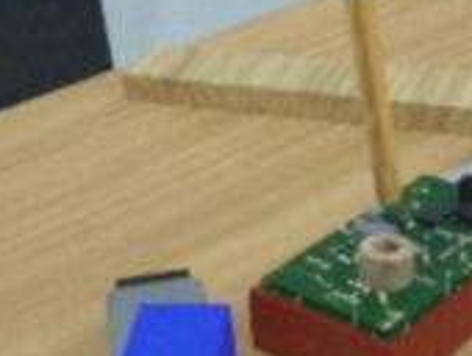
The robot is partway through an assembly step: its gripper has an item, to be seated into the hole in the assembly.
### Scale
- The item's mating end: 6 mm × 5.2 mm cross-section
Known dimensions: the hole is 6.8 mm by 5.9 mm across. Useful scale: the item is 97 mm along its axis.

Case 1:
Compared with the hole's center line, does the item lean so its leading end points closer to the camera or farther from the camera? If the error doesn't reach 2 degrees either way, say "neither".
Farther
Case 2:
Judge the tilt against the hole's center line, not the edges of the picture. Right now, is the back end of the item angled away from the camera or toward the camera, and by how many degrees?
Toward the camera, 6 degrees
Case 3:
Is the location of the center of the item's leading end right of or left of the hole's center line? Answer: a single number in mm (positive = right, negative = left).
0
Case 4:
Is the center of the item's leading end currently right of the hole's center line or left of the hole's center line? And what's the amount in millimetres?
0 mm
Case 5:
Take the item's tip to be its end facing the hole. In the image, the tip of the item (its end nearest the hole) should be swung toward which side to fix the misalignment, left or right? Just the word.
left
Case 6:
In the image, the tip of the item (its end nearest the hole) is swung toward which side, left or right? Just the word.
right
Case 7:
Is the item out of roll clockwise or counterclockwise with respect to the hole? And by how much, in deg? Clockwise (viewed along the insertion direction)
Hard to tell from this view: probably between 46 degrees clockwise and 3 degrees counterclockwise. I'd look again from closer, or from another side.
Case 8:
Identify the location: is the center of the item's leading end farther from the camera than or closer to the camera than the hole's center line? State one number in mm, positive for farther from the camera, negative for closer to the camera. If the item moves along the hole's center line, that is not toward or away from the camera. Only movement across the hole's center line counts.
-1
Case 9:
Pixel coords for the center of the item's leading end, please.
(390, 199)
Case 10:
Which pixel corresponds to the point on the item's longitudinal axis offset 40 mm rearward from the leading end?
(363, 27)
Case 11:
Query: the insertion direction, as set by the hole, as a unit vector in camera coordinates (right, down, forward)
[0.04, 0.78, 0.62]
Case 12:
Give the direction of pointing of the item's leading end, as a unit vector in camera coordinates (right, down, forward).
[0.21, 0.71, 0.67]
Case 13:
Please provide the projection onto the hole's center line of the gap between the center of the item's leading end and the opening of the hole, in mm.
12 mm
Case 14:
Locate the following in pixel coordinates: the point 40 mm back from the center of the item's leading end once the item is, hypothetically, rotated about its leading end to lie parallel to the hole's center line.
(397, 16)
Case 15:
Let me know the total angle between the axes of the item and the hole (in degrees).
11 degrees
